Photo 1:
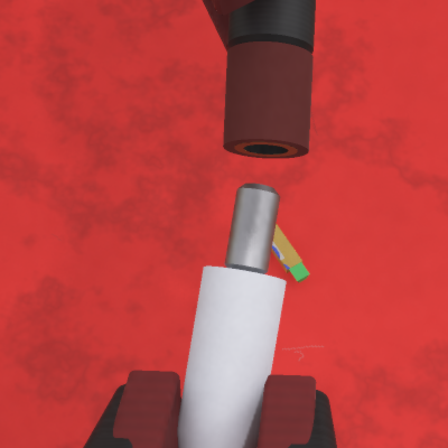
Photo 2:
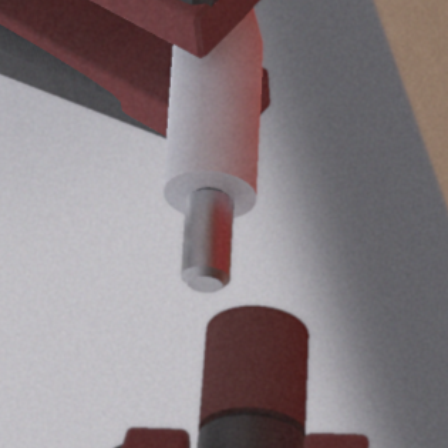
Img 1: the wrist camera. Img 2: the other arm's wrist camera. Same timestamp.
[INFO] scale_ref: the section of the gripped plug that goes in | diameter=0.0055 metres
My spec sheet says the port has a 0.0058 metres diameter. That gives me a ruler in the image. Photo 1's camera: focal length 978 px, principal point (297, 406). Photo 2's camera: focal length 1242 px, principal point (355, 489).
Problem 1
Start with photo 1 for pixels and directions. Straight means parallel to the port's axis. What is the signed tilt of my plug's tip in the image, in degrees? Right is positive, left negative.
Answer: 7°
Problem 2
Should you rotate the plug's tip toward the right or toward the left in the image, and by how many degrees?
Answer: Toward the left, 7°
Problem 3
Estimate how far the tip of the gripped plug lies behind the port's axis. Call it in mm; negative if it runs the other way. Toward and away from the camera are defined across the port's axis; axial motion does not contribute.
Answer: -6.0
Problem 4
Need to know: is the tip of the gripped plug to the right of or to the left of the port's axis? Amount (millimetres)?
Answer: left, 0.6 mm
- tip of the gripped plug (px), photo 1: (259, 186)
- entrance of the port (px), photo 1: (266, 149)
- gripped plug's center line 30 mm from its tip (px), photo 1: (219, 424)
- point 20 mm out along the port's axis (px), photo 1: (259, 303)
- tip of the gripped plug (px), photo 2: (205, 285)
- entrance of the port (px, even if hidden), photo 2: (257, 333)
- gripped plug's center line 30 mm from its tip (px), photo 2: (218, 53)
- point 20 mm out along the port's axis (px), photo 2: (266, 184)
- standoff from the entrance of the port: 6.0 mm
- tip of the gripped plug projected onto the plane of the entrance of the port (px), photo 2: (201, 331)
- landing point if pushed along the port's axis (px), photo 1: (262, 138)
